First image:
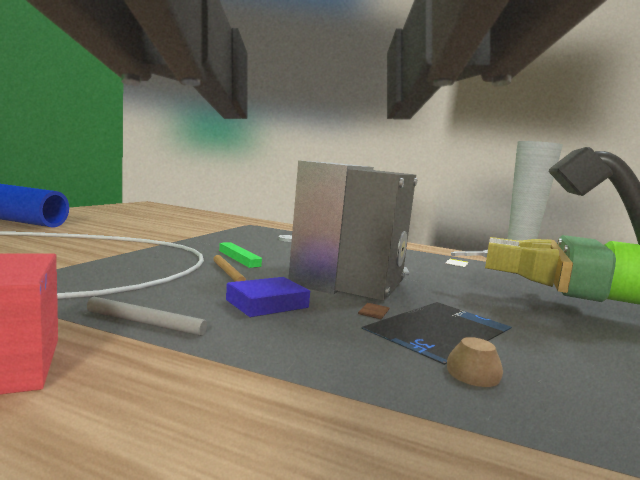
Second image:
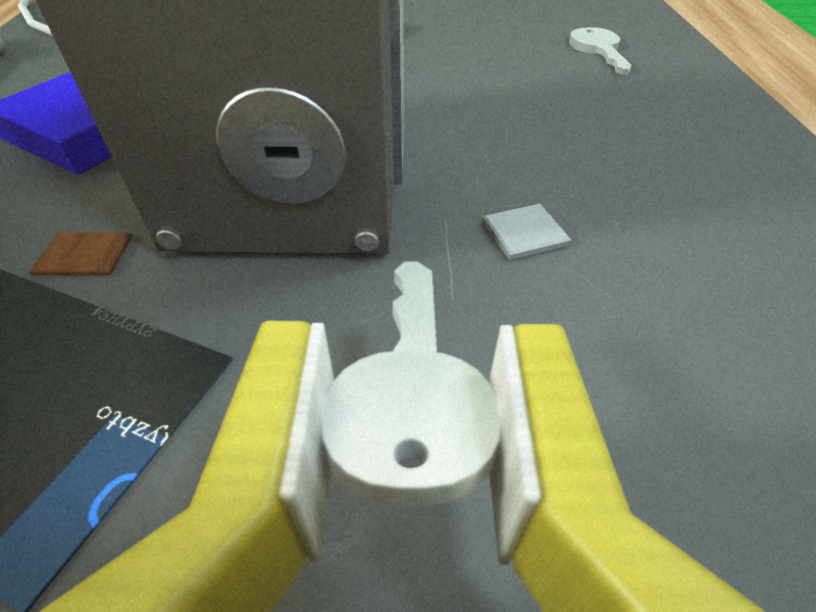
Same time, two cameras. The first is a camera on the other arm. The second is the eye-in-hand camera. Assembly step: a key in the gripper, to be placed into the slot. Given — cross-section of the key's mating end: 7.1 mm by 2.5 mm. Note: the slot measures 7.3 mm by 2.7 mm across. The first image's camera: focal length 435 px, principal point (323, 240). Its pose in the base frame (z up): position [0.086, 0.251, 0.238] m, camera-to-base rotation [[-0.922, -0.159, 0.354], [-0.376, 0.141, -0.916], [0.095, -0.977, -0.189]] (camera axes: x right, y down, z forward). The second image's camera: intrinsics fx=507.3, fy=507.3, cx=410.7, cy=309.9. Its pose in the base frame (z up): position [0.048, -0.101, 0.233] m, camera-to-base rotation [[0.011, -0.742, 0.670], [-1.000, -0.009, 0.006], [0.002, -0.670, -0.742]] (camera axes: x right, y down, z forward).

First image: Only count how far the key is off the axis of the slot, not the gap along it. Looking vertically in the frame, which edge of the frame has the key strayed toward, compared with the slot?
The top edge
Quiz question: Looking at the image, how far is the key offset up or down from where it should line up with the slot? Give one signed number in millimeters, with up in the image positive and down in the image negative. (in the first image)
+3 mm
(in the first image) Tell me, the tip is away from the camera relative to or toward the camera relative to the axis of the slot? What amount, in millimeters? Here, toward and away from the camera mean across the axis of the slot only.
away, 28 mm
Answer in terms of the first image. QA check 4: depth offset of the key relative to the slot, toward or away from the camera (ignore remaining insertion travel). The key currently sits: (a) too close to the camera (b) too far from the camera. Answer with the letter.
b
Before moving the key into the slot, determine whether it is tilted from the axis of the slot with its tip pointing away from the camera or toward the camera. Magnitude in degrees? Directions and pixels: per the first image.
away, 1°
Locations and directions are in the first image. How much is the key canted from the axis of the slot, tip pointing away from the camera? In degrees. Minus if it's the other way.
1
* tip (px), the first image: (451, 253)
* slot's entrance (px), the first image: (402, 249)
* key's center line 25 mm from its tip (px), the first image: (484, 253)
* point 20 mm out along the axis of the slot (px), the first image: (429, 253)
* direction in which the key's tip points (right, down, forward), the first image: [-0.93, 0.02, 0.37]
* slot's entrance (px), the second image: (281, 152)
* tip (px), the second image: (411, 267)
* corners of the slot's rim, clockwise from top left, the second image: (263, 146), (297, 146), (299, 157), (266, 157)
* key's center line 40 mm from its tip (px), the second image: (410, 457)
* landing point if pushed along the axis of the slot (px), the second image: (412, 164)
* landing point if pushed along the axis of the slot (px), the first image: (409, 247)
